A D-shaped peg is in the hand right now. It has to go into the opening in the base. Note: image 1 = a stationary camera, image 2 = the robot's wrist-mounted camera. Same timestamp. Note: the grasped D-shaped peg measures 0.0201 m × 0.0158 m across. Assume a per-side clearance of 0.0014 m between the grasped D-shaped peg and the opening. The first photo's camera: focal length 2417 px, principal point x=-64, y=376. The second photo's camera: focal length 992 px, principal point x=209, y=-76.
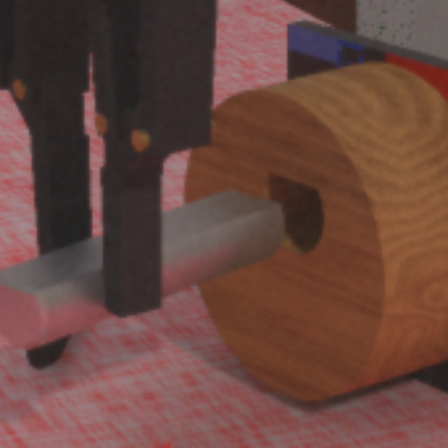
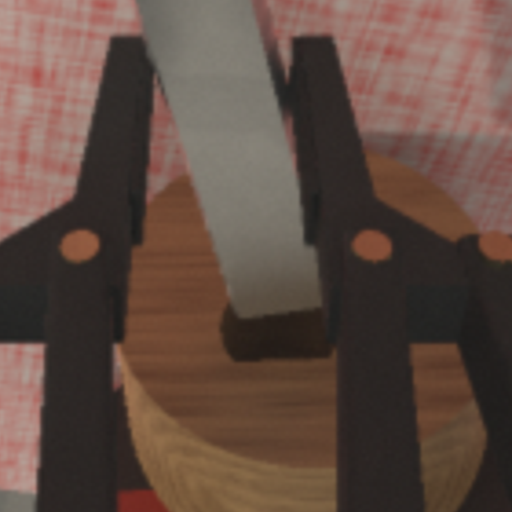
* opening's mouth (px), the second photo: x=279, y=327

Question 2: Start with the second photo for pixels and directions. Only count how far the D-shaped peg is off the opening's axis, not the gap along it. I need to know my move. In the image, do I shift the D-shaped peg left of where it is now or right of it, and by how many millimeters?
Left of it, 1.1 mm

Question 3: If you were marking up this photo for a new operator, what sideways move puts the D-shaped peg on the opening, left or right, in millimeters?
Left, 1.1 mm
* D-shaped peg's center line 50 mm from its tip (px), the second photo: x=226, y=93

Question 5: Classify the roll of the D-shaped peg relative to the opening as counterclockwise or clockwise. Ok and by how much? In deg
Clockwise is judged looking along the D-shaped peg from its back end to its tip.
0°
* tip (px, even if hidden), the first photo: x=256, y=217
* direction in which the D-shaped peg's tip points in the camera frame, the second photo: [0.22, 0.83, 0.52]
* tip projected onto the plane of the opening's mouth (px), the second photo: x=285, y=325
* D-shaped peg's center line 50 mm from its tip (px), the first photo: x=110, y=271
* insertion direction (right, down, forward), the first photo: [0.85, -0.24, 0.47]
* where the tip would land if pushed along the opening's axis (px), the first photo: x=290, y=208
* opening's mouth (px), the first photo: x=293, y=208

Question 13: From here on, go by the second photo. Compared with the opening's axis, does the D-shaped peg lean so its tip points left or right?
right

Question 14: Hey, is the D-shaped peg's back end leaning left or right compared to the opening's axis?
left
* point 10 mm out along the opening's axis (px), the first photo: x=260, y=217
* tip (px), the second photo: x=284, y=290
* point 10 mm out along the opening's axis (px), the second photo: x=278, y=293
